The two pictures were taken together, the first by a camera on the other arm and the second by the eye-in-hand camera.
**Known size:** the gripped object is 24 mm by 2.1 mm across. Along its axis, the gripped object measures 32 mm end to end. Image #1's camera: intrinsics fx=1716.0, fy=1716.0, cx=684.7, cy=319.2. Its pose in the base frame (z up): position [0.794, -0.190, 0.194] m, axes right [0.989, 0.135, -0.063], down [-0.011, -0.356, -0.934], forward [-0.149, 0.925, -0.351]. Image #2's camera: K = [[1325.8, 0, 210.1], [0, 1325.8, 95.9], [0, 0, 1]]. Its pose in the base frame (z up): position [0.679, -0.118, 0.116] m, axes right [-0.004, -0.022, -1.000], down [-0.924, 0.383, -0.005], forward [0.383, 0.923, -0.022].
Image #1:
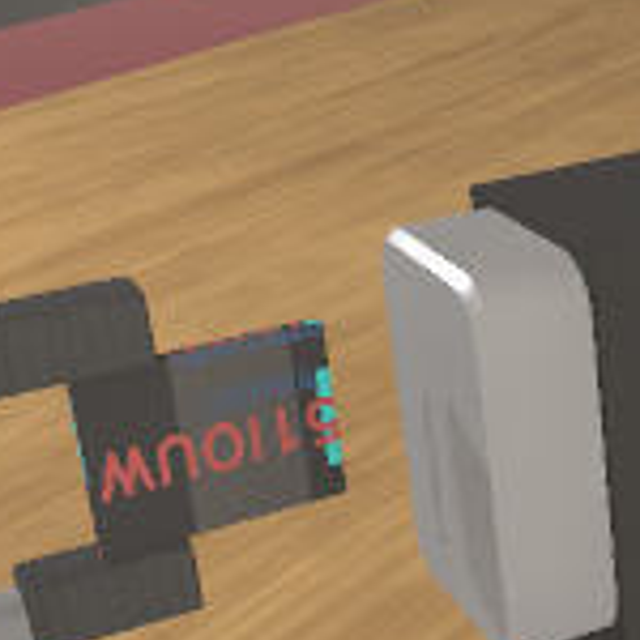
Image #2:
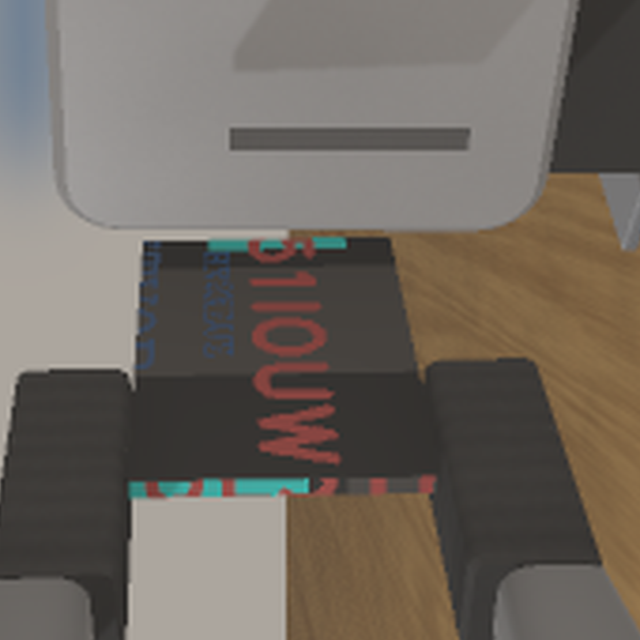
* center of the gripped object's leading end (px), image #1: (332, 405)
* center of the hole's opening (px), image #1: (432, 461)
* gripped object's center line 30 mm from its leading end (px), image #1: (100, 465)
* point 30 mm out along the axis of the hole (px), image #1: (207, 523)
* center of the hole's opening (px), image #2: (349, 139)
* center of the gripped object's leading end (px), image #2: (266, 246)
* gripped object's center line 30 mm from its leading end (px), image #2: (282, 468)
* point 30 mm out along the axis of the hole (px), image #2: (388, 334)
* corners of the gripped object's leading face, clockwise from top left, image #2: (143, 240), (389, 235), (388, 253), (144, 257)
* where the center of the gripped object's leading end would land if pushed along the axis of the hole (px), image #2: (260, 184)
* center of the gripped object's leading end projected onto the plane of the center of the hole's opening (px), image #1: (409, 386)

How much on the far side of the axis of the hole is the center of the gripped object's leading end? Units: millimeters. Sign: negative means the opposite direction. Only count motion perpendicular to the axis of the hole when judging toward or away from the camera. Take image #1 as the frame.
1

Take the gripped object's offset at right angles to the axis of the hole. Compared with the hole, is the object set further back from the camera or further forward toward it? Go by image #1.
Further back

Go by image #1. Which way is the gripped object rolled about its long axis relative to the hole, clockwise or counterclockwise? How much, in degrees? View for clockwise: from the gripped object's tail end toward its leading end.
counterclockwise, 2 degrees

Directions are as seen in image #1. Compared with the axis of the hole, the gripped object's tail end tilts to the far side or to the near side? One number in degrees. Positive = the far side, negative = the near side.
-2
